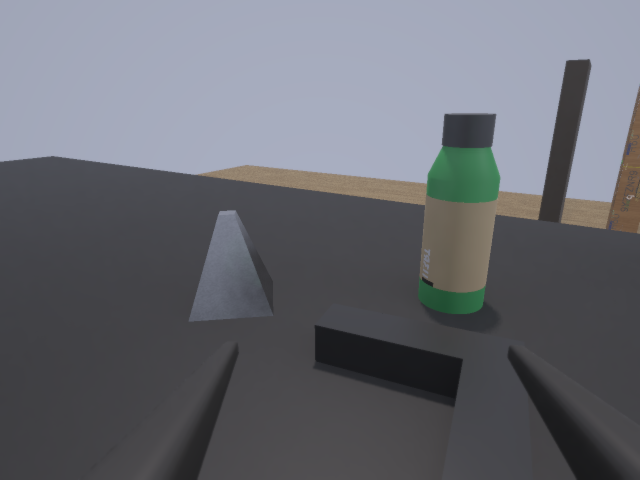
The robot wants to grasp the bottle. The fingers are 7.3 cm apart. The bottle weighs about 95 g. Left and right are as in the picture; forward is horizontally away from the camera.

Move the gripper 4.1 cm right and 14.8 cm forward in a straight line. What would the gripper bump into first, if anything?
The bottle
